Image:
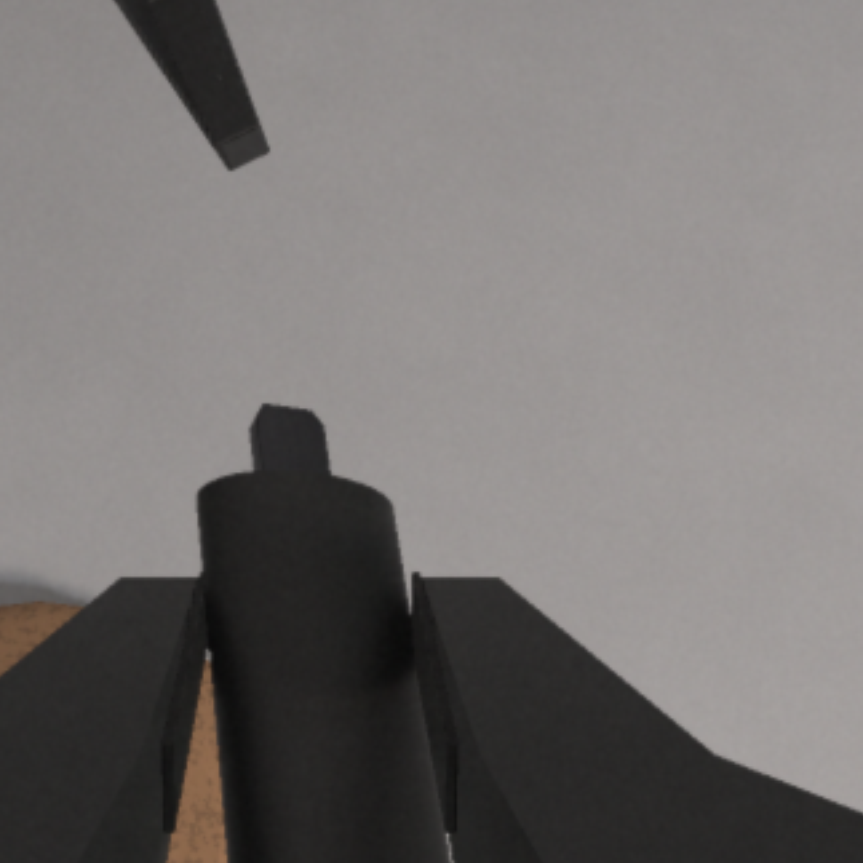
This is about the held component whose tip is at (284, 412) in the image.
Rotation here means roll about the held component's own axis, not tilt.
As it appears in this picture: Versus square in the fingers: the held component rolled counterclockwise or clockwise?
Clockwise

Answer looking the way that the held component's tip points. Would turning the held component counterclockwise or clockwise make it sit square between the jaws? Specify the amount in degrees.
Counterclockwise, 21°
